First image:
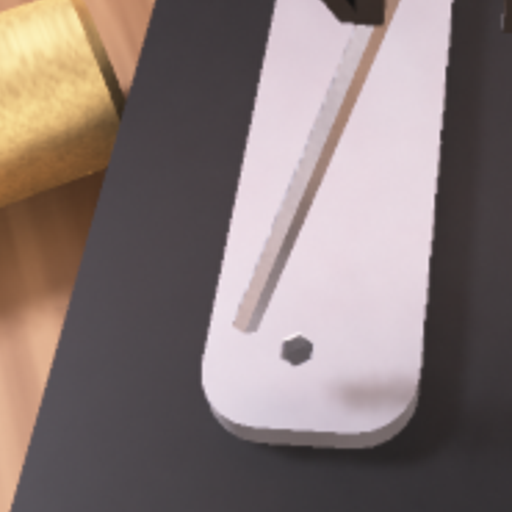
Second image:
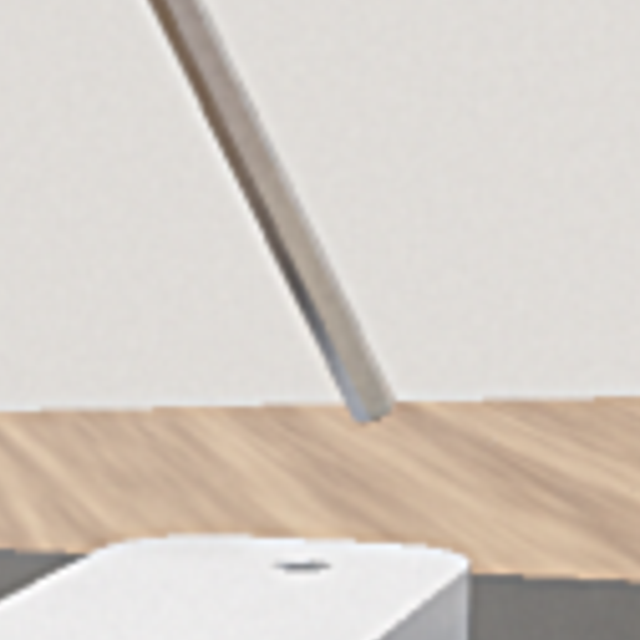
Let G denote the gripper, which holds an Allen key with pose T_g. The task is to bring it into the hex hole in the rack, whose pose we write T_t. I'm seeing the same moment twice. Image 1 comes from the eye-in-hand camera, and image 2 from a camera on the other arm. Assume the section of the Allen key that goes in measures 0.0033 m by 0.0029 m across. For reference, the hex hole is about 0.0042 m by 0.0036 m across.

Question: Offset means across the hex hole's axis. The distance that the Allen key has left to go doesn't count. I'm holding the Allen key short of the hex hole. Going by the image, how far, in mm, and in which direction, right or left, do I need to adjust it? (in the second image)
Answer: 5 mm, left
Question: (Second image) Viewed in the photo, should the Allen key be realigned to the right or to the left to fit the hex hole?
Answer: Left
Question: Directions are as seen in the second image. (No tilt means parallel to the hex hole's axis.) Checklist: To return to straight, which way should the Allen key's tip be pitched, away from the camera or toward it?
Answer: The tip should be pitched 17° toward the camera.
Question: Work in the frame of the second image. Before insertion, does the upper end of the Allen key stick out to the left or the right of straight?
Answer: left
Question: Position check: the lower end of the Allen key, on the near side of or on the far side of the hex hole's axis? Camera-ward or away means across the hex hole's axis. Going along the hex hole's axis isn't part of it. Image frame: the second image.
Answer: Far side
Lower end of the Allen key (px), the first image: (245,324)
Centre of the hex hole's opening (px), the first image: (297,349)
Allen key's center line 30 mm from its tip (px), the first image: (329,125)
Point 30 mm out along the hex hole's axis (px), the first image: (272,230)
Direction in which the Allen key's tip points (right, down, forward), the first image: [-0.40, 0.76, 0.51]
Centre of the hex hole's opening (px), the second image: (301,565)
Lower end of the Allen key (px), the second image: (376,413)
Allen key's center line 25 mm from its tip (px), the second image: (222,96)
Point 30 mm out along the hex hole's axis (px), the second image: (301,129)
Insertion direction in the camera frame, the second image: [-0.01, 0.98, 0.19]
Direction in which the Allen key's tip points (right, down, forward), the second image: [0.38, 0.81, 0.44]
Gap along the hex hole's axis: 1.1 cm
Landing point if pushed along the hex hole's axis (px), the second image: (375,564)
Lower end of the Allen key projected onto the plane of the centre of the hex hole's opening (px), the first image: (255,361)
